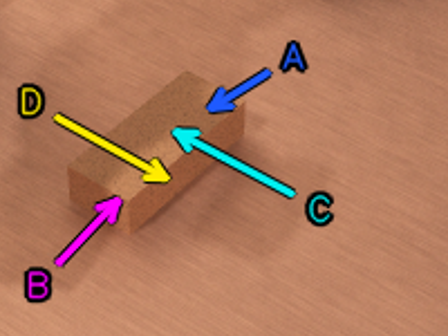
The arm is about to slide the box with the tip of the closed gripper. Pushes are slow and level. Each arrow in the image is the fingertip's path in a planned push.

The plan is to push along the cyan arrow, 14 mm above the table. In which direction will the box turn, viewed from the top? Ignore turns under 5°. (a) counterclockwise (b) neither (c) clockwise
a

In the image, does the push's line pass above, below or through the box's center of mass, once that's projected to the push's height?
Above it

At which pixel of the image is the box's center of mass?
[158, 149]

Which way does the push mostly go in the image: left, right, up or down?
left

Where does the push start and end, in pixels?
From [291, 193] to [176, 132]
